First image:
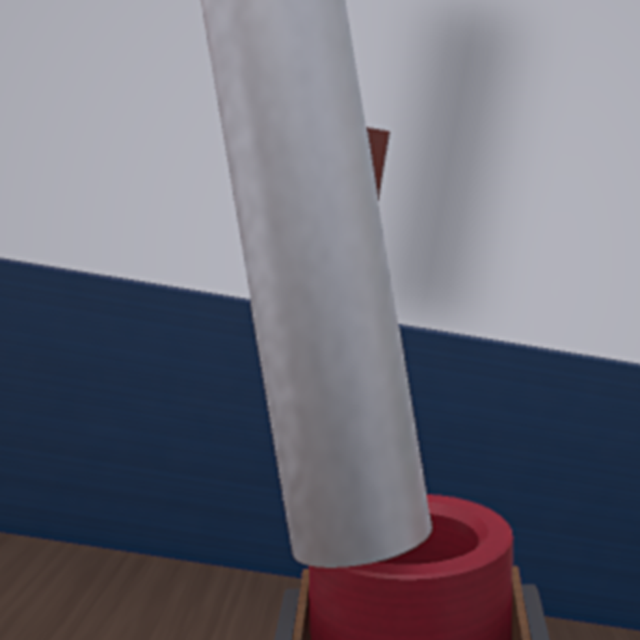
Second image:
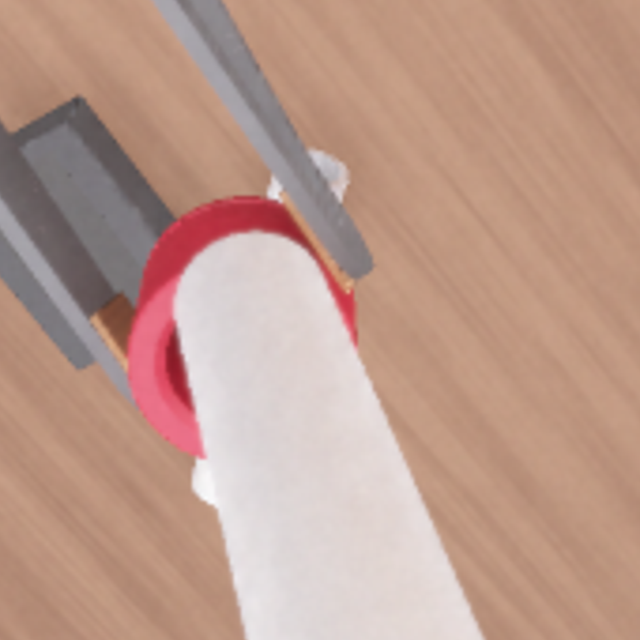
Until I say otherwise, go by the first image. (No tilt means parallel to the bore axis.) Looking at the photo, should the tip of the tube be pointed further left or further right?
It should be pointed further left.
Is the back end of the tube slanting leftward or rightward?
It slants leftward.
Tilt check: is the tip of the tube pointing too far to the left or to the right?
right
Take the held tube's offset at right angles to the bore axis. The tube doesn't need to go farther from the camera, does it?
Yes, it does.
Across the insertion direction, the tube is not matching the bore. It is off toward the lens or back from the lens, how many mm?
Toward the lens, 7.4 mm.
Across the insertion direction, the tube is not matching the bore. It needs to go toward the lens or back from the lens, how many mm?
Back from the lens, 7.4 mm.
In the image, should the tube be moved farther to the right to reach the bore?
Yes
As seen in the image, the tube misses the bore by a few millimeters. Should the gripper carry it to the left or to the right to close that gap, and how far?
To the right, 7.1 mm
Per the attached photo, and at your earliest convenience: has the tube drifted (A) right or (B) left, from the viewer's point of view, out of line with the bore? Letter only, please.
B
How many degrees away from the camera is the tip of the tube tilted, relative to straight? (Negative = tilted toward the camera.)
-4°
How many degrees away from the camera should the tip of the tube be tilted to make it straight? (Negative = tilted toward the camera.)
4°
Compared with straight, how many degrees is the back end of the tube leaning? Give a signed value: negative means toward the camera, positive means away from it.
+4°
